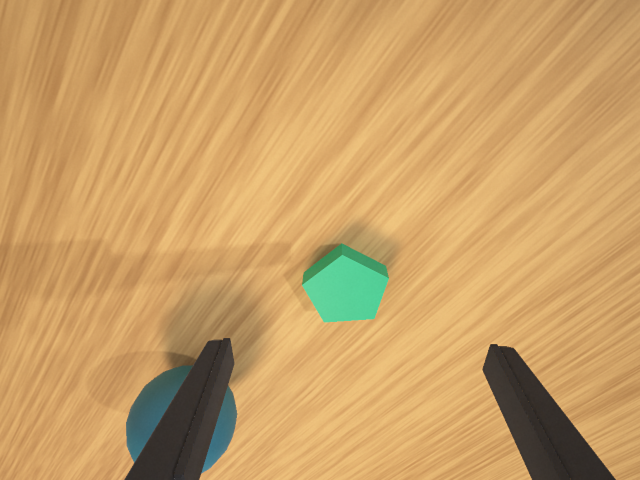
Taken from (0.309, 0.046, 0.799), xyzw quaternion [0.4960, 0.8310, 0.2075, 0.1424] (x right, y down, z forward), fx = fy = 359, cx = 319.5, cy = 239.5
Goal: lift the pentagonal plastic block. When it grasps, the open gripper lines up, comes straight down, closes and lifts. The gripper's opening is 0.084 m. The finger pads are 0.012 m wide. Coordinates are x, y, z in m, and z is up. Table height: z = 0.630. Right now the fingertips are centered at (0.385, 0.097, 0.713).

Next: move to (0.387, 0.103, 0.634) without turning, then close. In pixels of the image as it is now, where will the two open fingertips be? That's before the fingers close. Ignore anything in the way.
(276, 245) and (435, 247)

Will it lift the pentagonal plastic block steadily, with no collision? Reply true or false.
false
